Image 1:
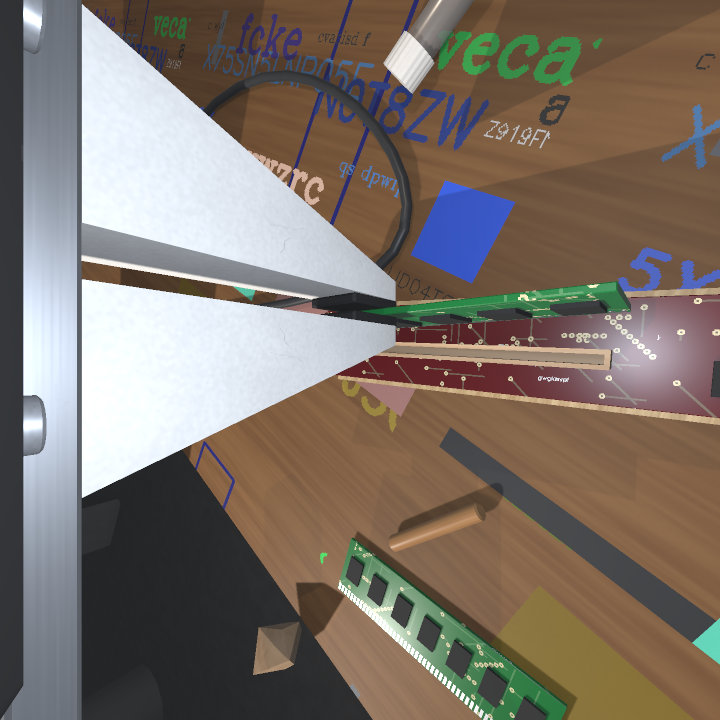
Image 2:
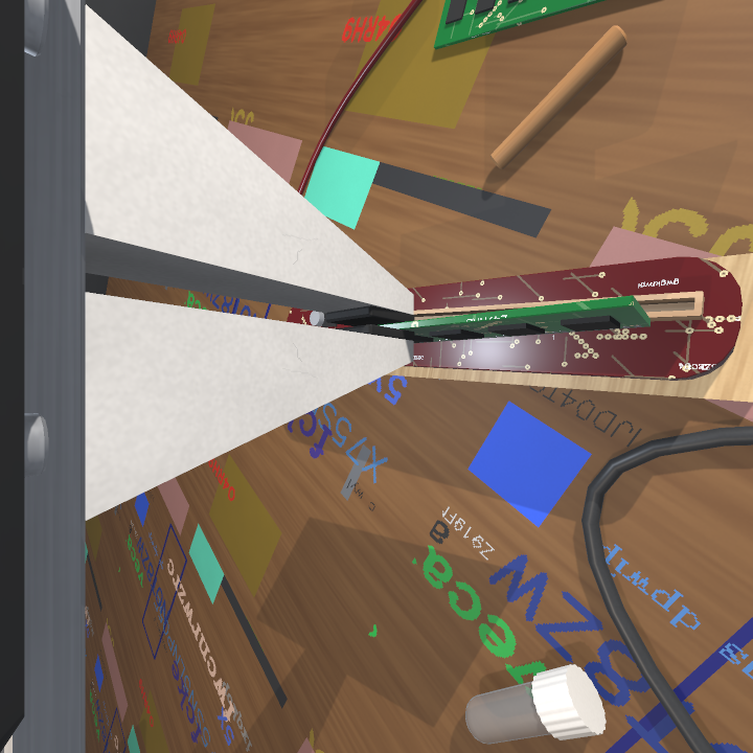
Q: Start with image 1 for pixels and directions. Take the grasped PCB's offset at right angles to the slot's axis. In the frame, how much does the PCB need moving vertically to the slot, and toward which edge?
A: 8.7 mm, toward the bottom edge
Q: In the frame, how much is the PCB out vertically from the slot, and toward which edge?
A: 8.7 mm, toward the top edge
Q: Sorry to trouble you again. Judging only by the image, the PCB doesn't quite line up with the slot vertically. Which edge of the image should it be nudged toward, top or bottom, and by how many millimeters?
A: Bottom, 8.7 mm
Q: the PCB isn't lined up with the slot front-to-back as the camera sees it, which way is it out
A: forward, toward the camera
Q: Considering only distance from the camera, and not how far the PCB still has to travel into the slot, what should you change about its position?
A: Move it farther from the camera
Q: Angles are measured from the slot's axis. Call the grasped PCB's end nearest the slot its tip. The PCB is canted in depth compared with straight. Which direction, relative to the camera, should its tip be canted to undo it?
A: Away from the camera
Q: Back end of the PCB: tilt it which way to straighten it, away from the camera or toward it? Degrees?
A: Toward the camera, 2°
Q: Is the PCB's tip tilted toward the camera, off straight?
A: Yes.
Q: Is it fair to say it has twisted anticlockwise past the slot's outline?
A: Yes
